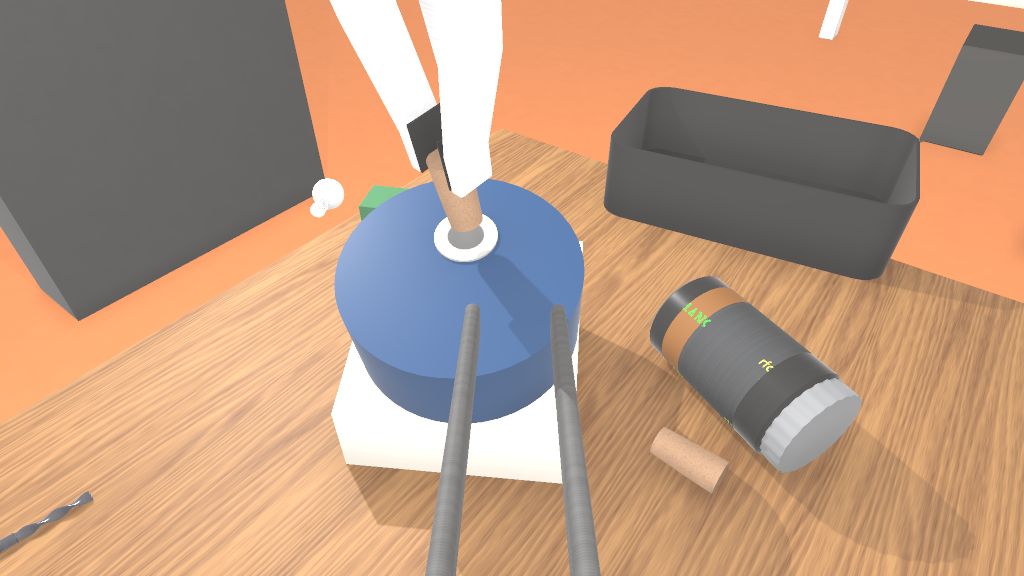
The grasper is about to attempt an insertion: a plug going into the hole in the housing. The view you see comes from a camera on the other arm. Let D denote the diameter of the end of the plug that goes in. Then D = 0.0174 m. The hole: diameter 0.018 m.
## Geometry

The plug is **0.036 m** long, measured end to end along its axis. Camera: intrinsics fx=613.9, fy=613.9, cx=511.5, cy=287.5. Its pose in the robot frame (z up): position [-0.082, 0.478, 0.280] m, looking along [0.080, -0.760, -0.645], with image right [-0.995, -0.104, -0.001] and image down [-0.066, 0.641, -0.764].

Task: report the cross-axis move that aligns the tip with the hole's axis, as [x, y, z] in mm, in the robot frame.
[1.7, -1.4, 0.4]
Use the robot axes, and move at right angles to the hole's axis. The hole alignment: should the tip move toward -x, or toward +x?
+x
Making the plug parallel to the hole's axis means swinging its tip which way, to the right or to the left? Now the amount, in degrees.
left, 7 degrees
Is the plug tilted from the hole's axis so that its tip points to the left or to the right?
right
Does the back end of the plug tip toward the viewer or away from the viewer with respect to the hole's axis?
away
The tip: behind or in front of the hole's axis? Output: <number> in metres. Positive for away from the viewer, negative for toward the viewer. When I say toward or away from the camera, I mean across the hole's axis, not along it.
-0.0018
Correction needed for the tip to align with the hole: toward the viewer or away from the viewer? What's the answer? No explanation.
away
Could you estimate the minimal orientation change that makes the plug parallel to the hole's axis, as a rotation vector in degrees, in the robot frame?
[-7, -9, 2]
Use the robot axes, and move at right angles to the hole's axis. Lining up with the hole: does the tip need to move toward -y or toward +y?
-y
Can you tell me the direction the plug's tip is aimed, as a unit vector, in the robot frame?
[-0.17, -0.13, -0.98]
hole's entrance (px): [465, 235]
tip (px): [466, 220]
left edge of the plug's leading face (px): [450, 224]
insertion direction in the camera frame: [0.03, 0.58, 0.82]
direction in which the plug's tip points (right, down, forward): [0.18, 0.68, 0.72]
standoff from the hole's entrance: 0.0124 m
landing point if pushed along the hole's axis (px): [468, 237]
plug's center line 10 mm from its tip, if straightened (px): [464, 206]
